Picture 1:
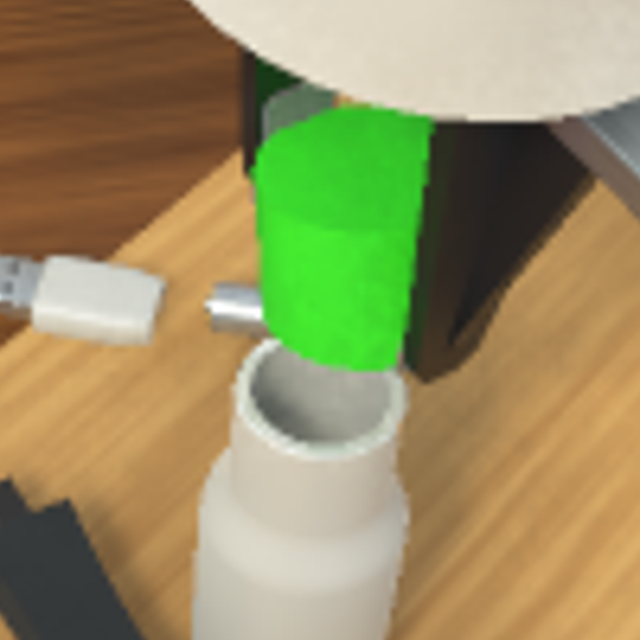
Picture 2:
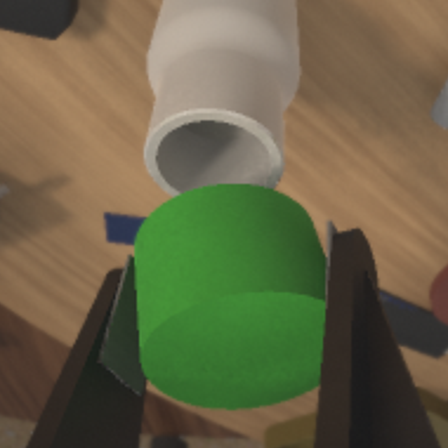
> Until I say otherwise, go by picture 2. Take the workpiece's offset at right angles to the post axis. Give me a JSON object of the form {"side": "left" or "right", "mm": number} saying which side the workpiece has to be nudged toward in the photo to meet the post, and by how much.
{"side": "left", "mm": 3.3}
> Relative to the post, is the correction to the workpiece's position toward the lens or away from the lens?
Toward the lens
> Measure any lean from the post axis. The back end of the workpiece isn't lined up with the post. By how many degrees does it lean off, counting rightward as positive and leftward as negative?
+10°
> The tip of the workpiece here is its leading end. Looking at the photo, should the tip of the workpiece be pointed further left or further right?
It should be pointed further right.
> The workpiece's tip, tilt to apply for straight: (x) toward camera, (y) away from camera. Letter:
x
